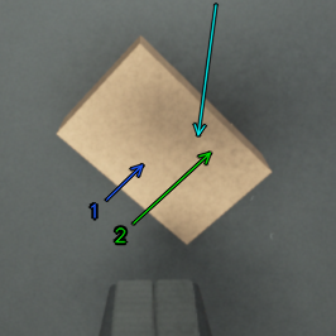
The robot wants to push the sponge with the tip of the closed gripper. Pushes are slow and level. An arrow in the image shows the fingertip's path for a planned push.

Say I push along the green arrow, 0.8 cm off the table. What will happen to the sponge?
It slides, and turns counterclockwise by about 45° (seen from above).
